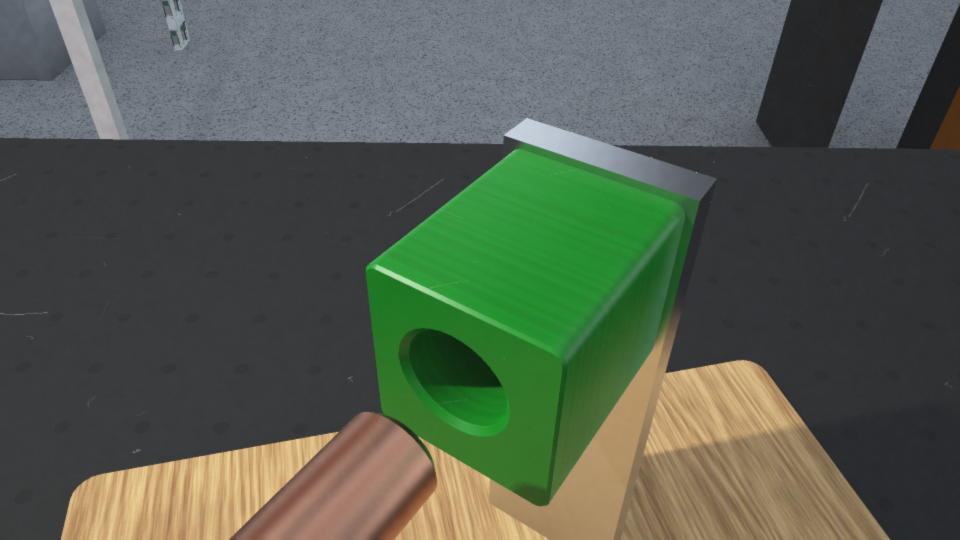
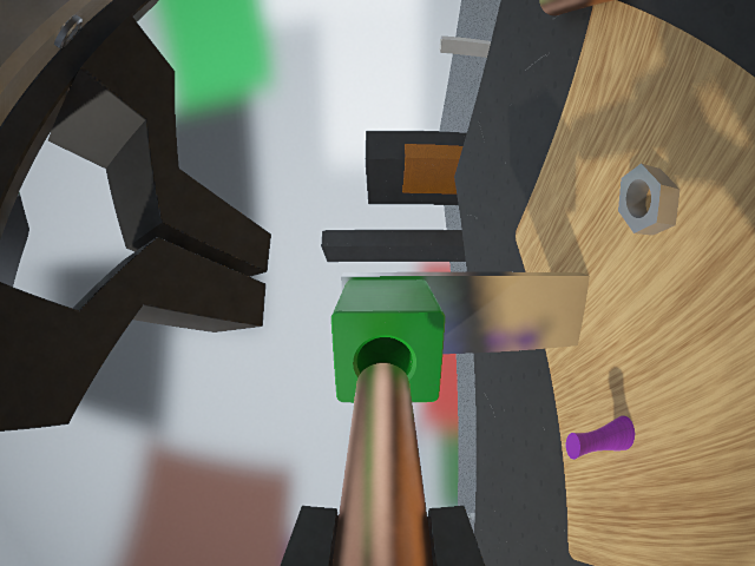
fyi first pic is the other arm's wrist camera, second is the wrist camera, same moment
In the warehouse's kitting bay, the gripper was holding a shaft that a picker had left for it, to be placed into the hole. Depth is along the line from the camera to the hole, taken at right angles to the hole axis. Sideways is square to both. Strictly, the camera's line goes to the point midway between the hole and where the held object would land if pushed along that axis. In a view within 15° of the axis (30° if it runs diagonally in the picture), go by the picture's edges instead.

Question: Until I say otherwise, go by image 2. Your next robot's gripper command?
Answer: It's lined up and straight, so push it straight in.
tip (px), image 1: (399, 447)
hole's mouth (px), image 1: (451, 384)
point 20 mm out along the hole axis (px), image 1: (394, 446)
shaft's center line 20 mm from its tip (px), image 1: (330, 523)
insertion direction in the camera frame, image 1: [0.56, -0.52, 0.64]
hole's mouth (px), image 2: (384, 364)
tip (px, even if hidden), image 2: (383, 383)
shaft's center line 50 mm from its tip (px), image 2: (383, 473)
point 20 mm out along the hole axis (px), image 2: (385, 386)
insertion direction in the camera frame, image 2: [0.01, -0.24, 0.97]
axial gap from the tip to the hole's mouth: 20.1 mm
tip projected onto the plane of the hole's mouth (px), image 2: (383, 361)
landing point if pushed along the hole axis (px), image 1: (457, 384)
